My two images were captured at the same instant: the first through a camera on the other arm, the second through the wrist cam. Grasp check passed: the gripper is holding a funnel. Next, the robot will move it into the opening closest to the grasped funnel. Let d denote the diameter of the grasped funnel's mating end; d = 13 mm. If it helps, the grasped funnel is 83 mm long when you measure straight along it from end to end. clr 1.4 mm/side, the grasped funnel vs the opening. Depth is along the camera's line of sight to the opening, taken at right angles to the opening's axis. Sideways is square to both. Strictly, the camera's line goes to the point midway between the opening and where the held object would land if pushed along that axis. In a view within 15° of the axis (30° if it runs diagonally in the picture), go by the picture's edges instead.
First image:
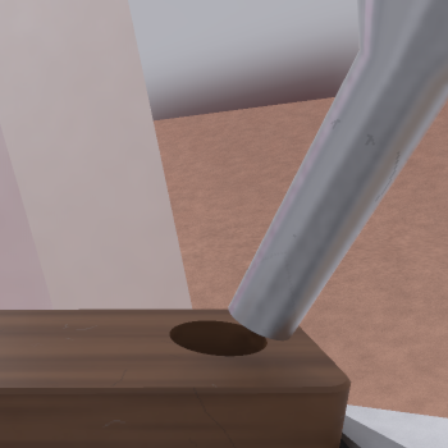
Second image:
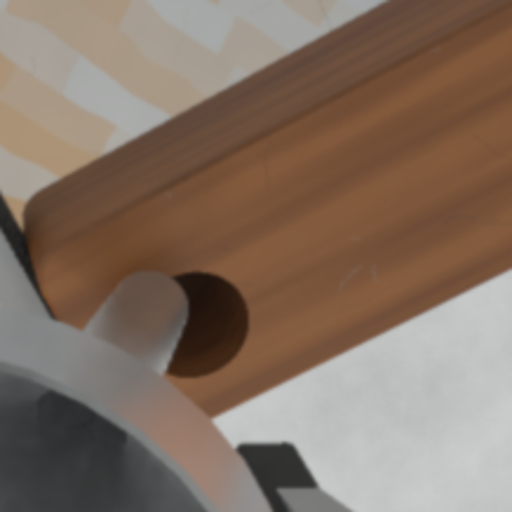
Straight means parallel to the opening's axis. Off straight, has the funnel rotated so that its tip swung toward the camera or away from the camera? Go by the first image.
Away from the camera
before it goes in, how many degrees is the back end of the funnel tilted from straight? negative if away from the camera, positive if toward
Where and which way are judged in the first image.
+2°
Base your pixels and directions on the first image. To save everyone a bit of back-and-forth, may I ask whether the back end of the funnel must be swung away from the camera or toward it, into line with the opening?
Away
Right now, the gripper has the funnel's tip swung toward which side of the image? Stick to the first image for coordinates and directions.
Left
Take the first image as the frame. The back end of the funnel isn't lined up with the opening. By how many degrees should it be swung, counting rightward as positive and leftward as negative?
-21°
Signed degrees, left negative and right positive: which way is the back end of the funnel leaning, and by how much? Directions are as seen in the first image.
+21°
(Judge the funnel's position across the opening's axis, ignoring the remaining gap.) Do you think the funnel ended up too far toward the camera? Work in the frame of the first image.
Yes
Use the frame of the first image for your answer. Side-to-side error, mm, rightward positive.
6.1 mm
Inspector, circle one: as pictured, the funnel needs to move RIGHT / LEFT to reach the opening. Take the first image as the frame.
Left
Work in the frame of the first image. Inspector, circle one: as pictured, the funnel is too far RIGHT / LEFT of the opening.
Right
